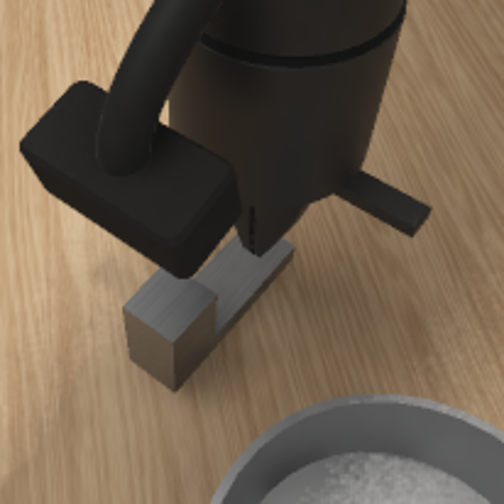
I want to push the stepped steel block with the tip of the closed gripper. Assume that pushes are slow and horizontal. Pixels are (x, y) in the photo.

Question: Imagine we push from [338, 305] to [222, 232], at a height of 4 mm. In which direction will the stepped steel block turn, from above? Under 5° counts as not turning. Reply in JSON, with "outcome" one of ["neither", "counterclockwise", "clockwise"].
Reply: {"outcome": "counterclockwise"}
